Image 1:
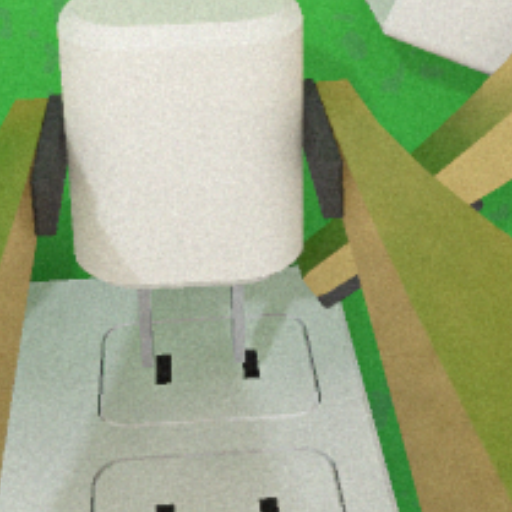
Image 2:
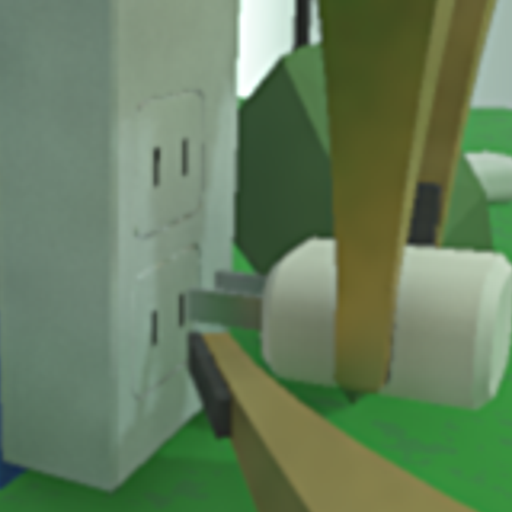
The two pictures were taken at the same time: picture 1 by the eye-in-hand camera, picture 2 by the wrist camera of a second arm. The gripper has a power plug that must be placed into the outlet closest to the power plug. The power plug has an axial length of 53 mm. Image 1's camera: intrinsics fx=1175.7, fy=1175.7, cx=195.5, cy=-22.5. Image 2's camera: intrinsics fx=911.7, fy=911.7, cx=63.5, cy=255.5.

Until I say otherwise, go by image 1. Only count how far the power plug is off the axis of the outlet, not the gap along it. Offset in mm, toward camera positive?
5.4 mm

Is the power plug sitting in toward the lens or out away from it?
in

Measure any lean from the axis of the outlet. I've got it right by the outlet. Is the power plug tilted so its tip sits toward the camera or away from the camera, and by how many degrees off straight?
Tip away from the camera, 2°

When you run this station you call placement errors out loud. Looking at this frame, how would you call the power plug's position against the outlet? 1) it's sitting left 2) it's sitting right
1

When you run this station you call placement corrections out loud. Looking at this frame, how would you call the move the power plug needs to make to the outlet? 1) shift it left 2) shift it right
2
